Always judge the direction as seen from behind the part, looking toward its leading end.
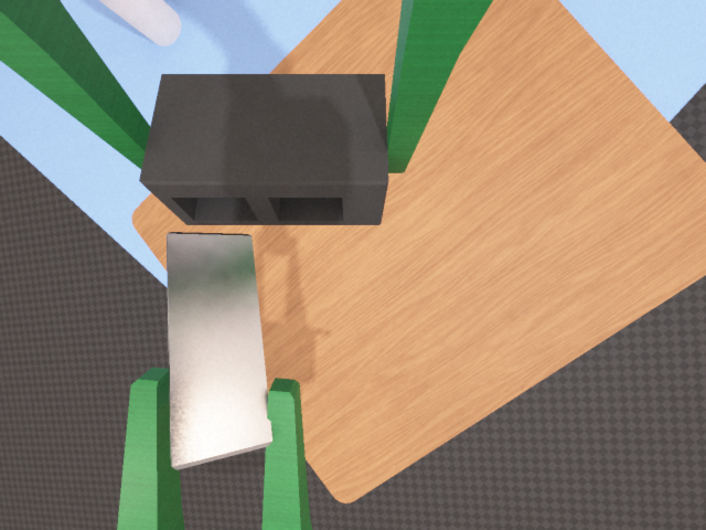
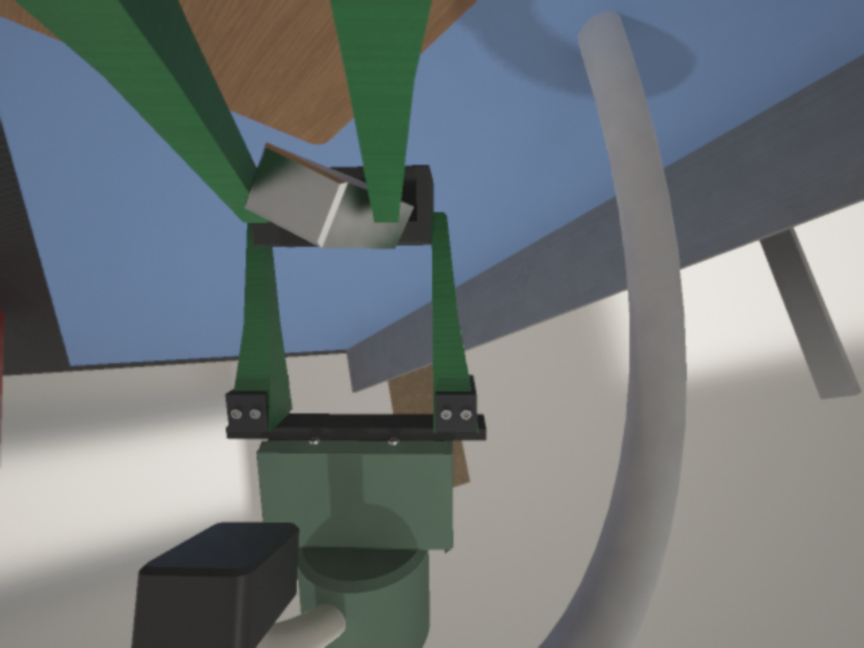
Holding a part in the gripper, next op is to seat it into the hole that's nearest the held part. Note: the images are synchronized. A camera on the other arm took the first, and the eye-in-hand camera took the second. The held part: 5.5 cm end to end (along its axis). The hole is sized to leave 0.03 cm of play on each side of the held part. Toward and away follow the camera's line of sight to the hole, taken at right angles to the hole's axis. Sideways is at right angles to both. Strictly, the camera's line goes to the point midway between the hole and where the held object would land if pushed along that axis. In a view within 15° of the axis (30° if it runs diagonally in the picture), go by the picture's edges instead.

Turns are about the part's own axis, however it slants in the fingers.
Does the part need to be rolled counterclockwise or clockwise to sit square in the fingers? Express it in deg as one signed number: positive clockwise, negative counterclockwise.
-26
